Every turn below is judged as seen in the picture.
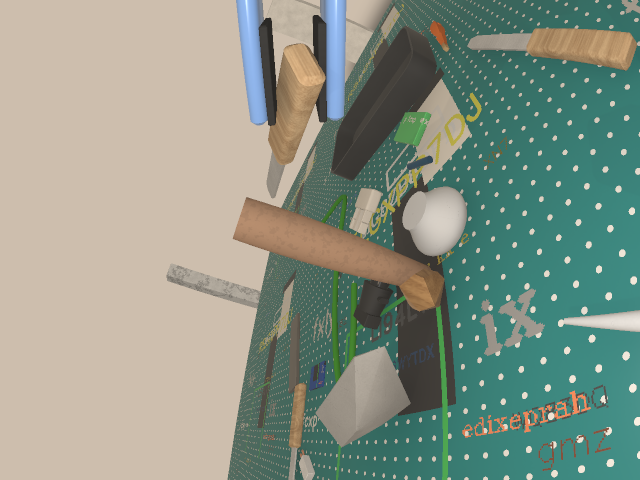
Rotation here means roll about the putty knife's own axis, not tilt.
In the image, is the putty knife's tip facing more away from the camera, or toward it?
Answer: Away
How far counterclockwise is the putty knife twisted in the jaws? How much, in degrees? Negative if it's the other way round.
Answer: +20.1
